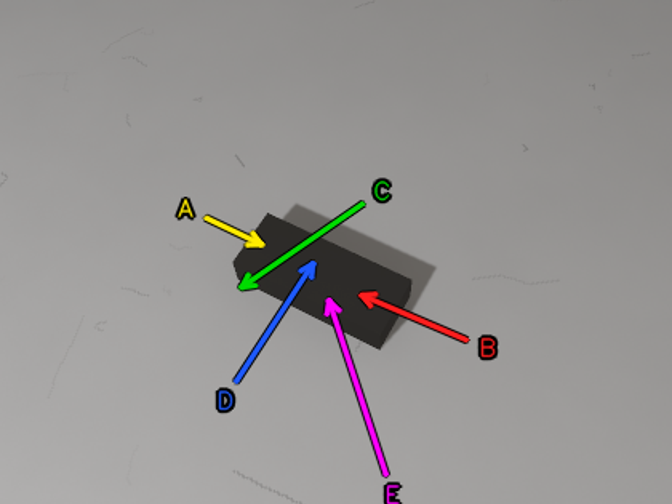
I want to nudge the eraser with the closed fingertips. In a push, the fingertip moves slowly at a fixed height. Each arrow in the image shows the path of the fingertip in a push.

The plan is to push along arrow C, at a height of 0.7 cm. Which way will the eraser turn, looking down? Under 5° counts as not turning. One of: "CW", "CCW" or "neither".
CCW
